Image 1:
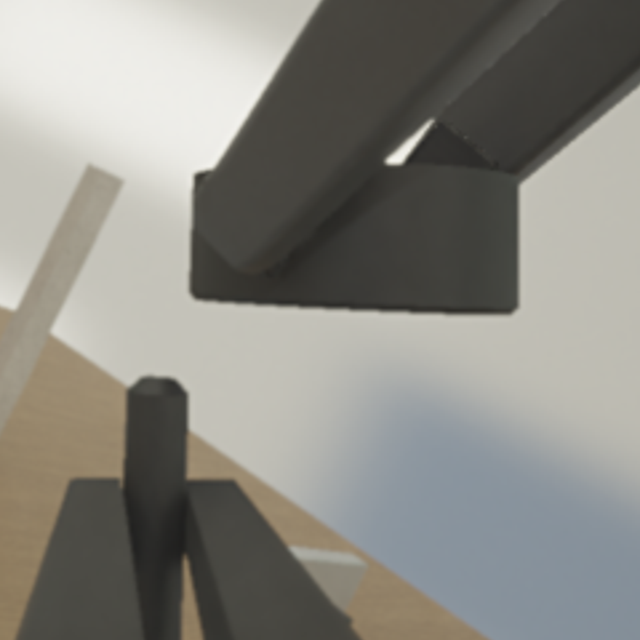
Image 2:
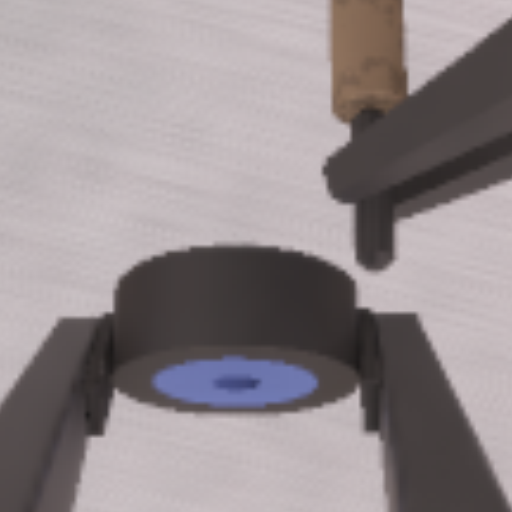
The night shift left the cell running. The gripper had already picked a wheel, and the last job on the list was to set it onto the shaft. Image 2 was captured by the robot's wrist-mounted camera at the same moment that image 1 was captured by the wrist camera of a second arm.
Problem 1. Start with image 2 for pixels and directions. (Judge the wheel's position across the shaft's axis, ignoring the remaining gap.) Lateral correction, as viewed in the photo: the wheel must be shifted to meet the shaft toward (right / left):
Right
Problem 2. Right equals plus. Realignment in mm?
21 mm
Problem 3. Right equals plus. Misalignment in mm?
-21 mm
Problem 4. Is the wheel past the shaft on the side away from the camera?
No
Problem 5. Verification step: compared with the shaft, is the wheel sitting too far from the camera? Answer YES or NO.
NO
